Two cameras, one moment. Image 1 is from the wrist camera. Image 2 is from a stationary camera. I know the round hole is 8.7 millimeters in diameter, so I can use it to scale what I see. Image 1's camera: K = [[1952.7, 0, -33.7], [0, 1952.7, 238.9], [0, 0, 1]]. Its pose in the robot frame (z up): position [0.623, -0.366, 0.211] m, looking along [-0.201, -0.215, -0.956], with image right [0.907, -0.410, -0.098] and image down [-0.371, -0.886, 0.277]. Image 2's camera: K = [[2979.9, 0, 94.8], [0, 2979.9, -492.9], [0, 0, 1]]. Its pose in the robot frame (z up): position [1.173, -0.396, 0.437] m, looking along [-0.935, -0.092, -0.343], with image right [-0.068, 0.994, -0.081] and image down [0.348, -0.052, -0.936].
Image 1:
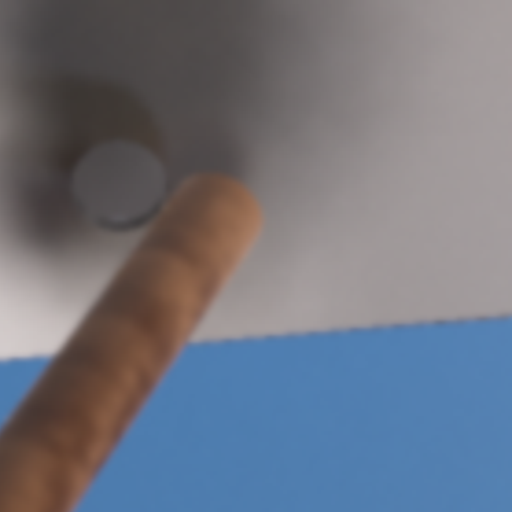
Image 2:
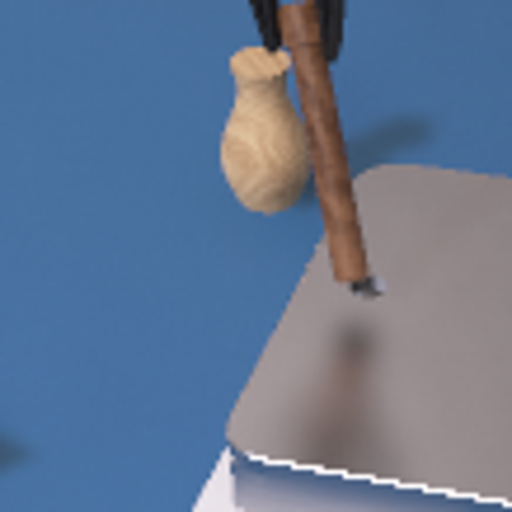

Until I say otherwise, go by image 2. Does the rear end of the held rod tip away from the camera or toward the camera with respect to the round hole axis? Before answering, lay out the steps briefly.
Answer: If it were straight, the held rod would be seen about 55° from end-on
It's seen about 85° from end-on
Its rear end leans 85 - 55 = 30° away from the camera, so its leading end points toward the camera
Answer: Away

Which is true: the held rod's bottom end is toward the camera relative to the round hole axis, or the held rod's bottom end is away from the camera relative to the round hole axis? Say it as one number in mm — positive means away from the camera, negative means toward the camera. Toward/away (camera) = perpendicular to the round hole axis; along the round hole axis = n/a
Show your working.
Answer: Image 2: leading end at (352, 280), round hole at (368, 286)
Image 1: leading end at (223, 205), round hole at (119, 186)
Let g be the gap along the axis, d the offset away from image 2's camera, and s the offset to the right in image 2
s ≈ -3.5 mm
In image 2 it looks 1.4 mm out along the axis: 0.82 g + 0.57 d = 1.4
In image 1 it looks 9.2 mm across the axis (right is positive): -0.87 d - 0.49 s = 9.2
Solving: g = 7.7 mm, d = -8.6 mm
Answer: -8.6

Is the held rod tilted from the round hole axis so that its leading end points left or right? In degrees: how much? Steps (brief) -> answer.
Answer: Leading end at (352, 280)
50 mm back along its center line: (309, 55)
If it were straight, that would be at (340, 84)
The difference has a component of 31.1 px left
At about 4.54 px/mm, that's 31.1 / 4.54 = 6.9 mm
Its rear end leans asin(6.9 / 50) = 8° that way, so its leading end points right
Answer: Right, 8°
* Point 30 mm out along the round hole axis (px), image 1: (110, 284)
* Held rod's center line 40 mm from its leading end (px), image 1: (13, 501)
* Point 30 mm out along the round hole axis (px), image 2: (362, 172)
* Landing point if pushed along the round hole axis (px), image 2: (354, 309)
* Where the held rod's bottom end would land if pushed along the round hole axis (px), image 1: (221, 183)
